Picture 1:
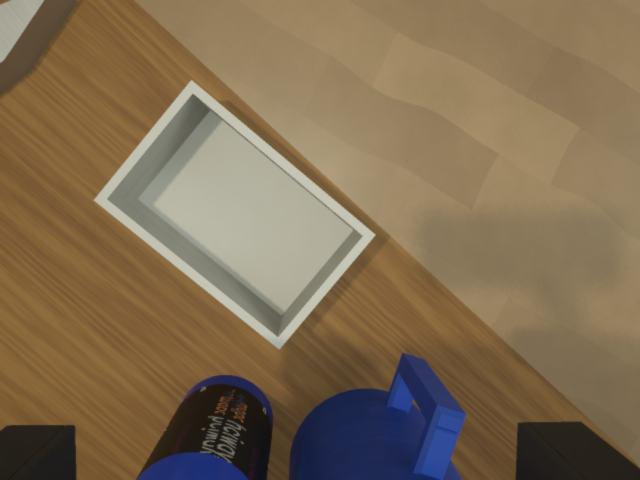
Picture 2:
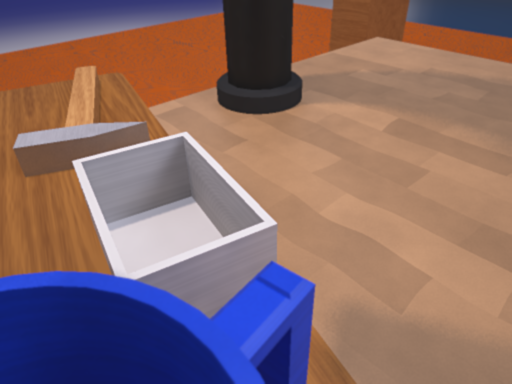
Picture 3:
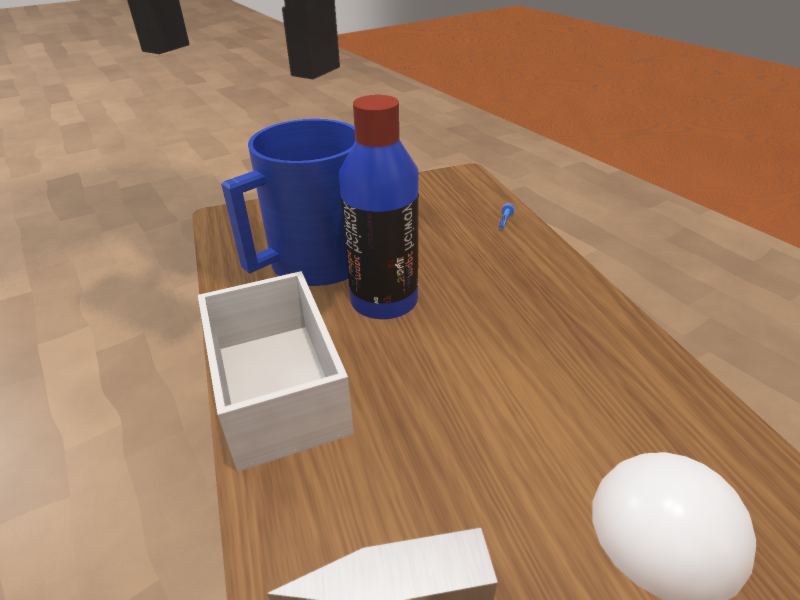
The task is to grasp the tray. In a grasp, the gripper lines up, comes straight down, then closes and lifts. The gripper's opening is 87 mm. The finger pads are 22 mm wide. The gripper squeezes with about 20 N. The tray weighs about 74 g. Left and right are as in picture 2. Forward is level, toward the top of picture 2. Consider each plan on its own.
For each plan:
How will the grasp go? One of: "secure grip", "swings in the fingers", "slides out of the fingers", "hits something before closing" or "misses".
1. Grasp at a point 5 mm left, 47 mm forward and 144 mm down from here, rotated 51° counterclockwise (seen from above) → secure grip
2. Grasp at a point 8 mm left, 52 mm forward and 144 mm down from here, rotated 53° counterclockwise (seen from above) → secure grip
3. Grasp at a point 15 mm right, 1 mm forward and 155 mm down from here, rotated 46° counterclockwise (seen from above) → hits something before closing
